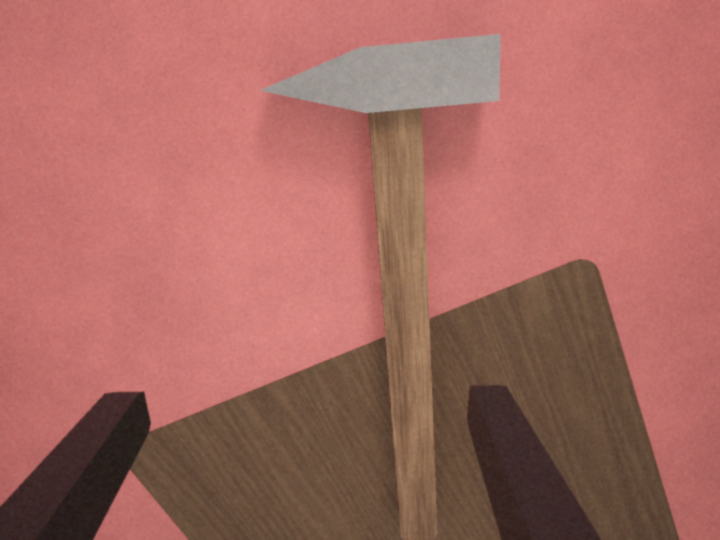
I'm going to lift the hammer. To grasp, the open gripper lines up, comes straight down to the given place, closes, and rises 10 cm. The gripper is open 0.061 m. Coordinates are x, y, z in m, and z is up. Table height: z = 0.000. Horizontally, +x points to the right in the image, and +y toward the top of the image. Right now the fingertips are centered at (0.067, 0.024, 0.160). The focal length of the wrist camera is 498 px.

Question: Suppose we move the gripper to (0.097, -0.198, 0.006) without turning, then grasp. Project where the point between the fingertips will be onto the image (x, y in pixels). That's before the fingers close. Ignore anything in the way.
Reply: (389, 535)

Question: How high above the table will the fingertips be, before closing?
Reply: 0.006 m

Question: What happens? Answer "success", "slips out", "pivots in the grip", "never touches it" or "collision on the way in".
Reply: never touches it

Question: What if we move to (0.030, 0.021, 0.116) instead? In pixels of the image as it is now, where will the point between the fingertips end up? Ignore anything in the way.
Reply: (190, 313)

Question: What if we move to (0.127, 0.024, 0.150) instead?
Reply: (601, 371)
